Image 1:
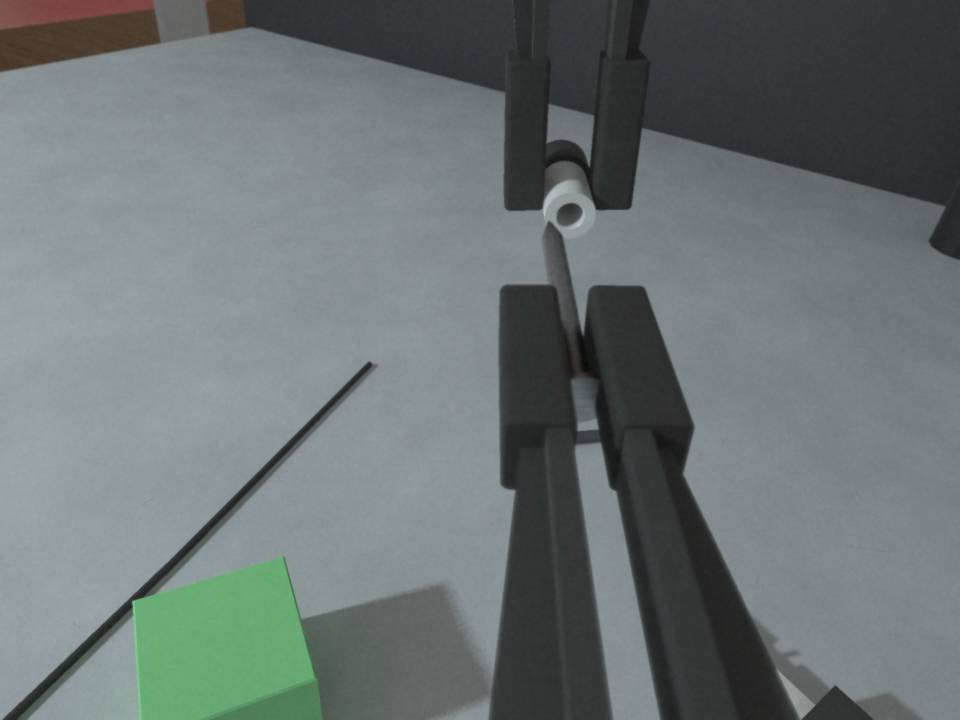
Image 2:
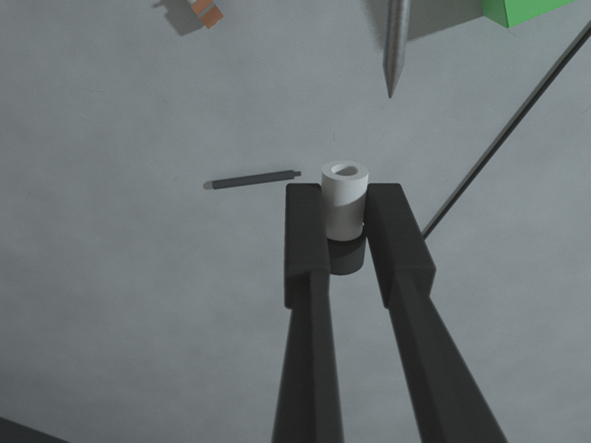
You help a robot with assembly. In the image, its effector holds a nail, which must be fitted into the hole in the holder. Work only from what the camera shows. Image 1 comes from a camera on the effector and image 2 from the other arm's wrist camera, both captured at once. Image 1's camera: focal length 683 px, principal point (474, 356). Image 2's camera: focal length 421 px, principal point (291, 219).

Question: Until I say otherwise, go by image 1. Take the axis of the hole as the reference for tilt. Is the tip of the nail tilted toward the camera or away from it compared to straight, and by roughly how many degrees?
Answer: Toward the camera, 4.4°
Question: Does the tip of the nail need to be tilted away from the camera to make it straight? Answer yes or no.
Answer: yes
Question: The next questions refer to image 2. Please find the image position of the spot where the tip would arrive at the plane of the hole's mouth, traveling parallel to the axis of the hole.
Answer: (379, 187)
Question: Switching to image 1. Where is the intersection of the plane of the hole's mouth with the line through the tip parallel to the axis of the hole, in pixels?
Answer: (542, 178)
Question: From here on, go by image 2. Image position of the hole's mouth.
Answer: (345, 170)
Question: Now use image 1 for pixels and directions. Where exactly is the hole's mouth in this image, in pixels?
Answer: (570, 216)
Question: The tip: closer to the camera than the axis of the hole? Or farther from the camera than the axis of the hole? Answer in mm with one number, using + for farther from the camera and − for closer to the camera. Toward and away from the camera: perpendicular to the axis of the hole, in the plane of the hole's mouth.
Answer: -11.4
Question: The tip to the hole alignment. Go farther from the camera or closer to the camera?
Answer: Farther
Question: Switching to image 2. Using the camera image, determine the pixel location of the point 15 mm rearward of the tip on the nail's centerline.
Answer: (396, 23)
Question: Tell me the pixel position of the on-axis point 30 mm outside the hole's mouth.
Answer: (353, 51)
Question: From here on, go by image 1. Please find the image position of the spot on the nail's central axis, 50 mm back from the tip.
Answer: (578, 391)
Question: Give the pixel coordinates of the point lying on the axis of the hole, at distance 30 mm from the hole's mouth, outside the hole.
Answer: (584, 281)
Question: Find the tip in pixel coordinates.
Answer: (549, 221)
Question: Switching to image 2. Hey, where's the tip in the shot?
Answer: (390, 98)
